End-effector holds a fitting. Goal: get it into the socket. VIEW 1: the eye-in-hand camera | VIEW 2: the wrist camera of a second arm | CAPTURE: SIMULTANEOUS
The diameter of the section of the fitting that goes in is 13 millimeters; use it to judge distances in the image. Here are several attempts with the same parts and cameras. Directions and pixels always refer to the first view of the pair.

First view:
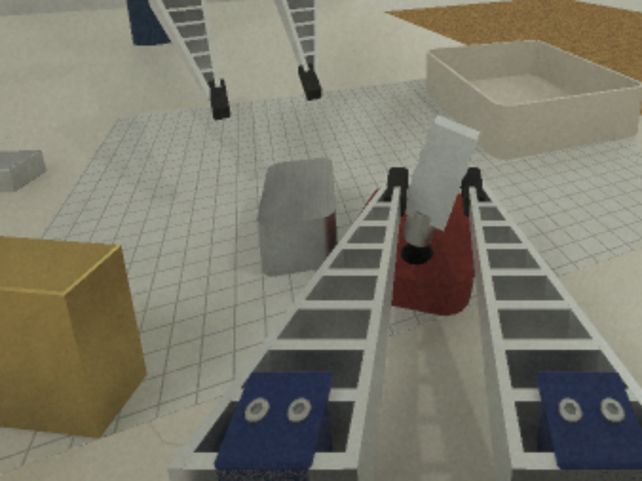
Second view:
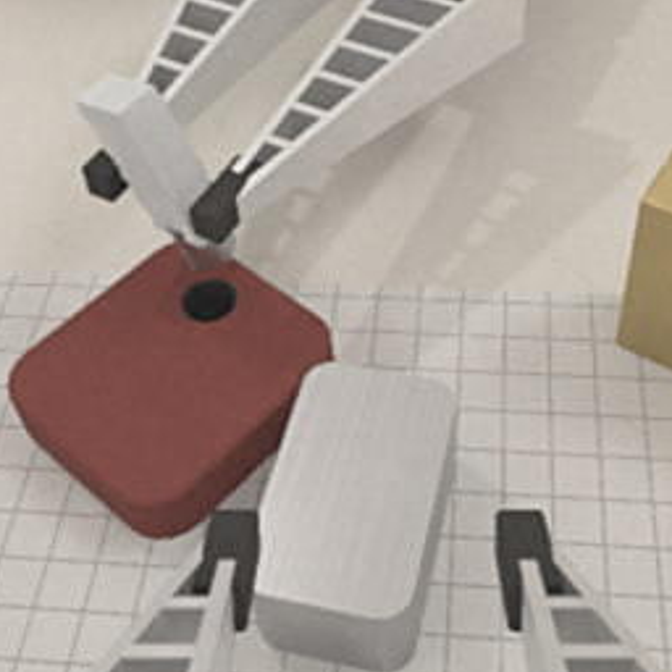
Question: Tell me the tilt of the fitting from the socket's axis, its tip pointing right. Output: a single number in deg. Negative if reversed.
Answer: -18.5
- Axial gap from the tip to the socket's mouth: 12.3 mm

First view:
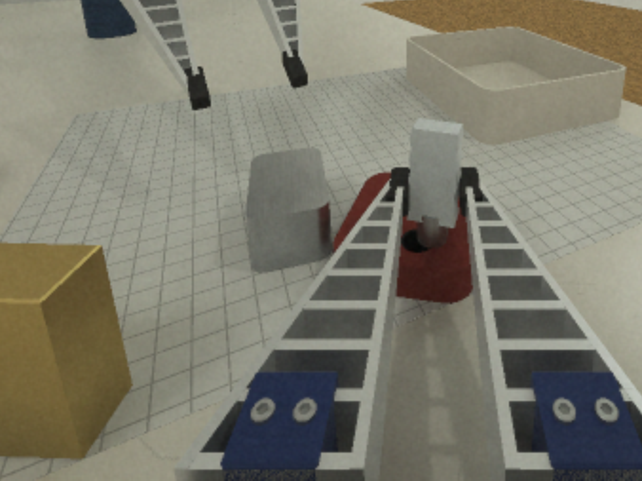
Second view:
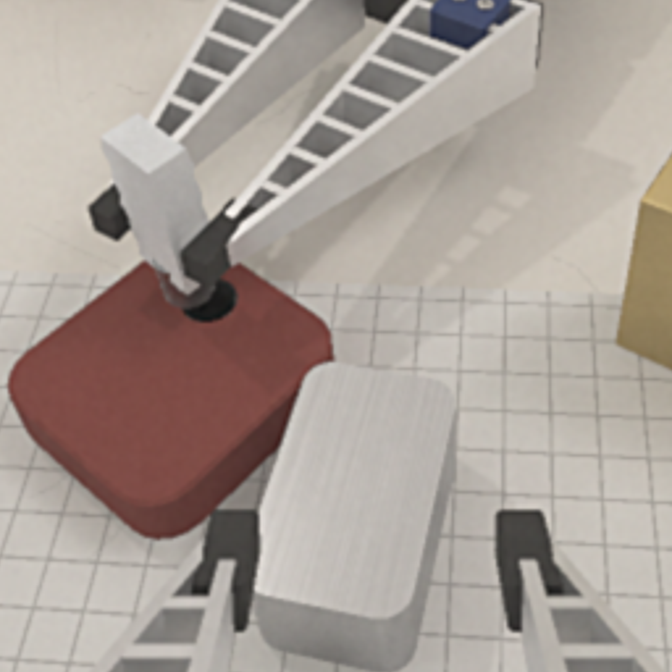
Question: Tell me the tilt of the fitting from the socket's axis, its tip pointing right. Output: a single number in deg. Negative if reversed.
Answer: -1.7
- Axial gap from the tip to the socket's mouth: 0.9 mm
